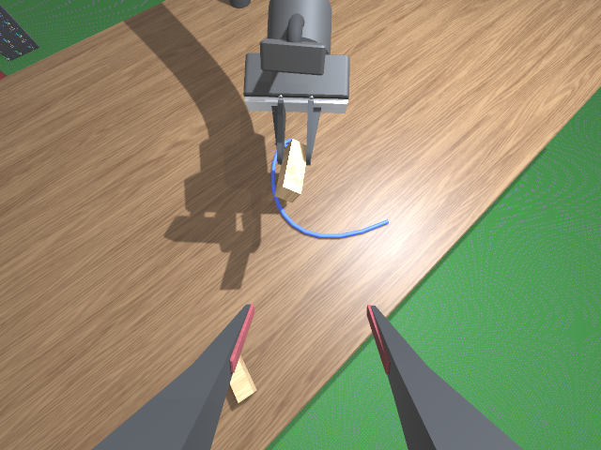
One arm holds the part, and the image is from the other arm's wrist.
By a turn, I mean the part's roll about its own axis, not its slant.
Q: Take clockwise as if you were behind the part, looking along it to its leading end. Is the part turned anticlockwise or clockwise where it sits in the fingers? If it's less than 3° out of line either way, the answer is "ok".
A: Anticlockwise
